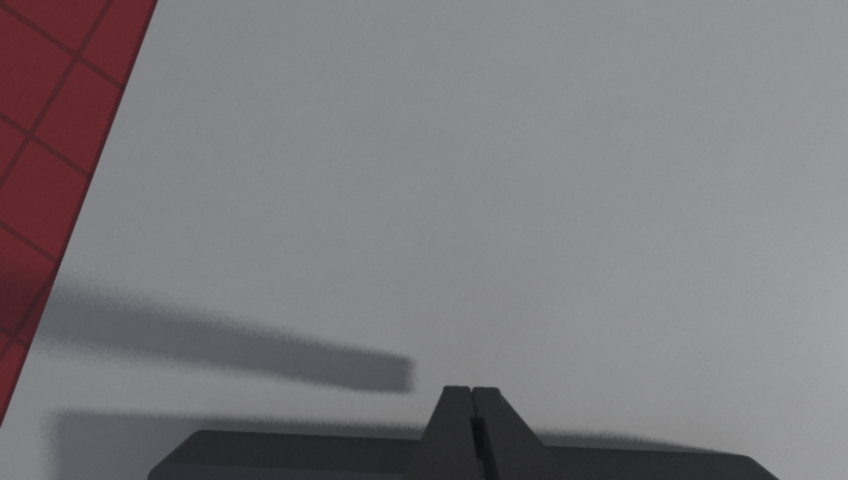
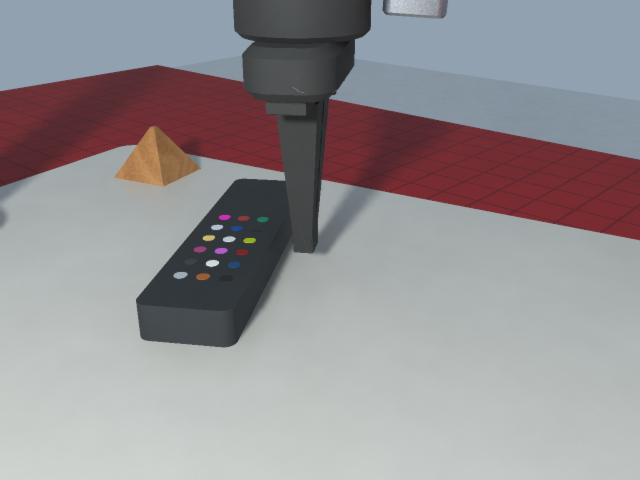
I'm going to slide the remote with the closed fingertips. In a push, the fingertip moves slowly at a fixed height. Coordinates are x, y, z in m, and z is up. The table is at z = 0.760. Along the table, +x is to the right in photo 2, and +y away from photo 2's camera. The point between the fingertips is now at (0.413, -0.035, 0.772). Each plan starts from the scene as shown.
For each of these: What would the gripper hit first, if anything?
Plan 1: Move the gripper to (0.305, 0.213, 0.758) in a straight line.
The remote
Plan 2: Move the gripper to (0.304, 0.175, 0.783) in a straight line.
The remote
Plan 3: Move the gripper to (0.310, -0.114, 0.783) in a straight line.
The remote
